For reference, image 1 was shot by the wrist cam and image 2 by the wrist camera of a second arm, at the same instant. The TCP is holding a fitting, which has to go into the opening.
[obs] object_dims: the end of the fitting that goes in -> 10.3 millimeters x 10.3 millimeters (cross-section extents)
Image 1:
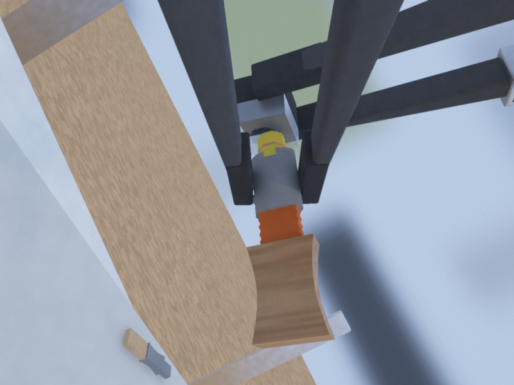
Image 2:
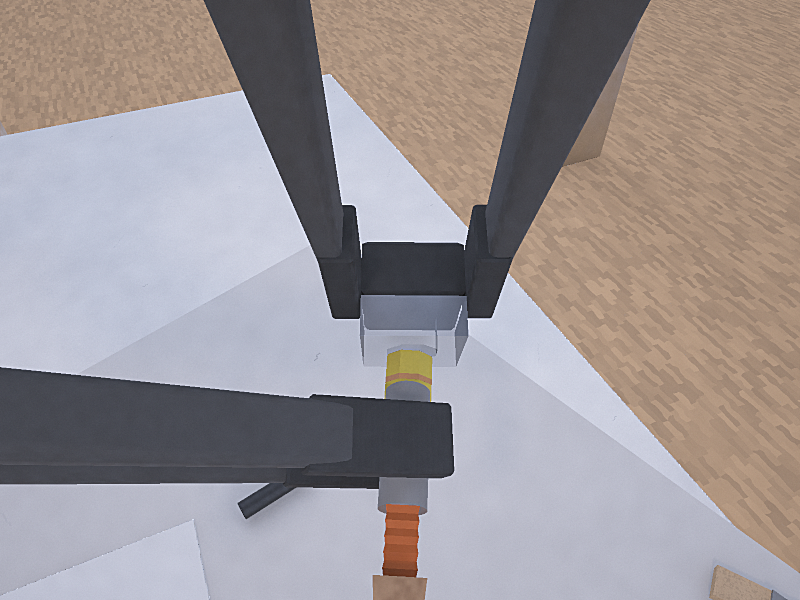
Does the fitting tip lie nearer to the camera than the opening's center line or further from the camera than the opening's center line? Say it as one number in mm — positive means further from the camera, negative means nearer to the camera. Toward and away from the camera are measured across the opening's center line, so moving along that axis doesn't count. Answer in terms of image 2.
-3.1

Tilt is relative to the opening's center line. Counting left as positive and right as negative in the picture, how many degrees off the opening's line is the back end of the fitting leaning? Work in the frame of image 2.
3°

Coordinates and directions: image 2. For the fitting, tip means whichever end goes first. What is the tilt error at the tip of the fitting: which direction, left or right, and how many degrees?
Right, 3°

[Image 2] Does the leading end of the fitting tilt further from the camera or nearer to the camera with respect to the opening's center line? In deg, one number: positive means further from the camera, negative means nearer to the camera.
5

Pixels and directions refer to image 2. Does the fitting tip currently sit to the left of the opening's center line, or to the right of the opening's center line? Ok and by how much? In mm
Left, 0.6 mm

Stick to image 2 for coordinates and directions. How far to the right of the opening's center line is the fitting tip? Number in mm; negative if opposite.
-0.6

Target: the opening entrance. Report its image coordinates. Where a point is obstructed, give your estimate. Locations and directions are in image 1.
(264, 136)

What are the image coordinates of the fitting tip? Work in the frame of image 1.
(271, 139)

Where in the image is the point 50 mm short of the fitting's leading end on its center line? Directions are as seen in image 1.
(284, 257)

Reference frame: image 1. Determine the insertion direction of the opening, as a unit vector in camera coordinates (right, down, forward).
[-0.01, -0.89, 0.45]

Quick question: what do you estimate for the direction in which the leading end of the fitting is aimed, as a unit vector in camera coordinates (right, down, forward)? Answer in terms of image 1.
[-0.07, -0.85, 0.52]

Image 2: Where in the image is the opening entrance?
(411, 352)

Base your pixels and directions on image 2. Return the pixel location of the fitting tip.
(409, 358)

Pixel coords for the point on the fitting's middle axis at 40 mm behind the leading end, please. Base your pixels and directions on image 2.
(400, 545)

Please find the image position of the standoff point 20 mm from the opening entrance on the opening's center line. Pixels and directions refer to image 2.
(412, 437)

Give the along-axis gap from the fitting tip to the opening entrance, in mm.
2.5 mm

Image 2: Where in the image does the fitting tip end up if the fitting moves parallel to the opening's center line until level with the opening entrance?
(409, 348)

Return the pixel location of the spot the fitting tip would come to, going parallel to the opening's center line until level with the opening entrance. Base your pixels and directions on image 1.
(270, 134)
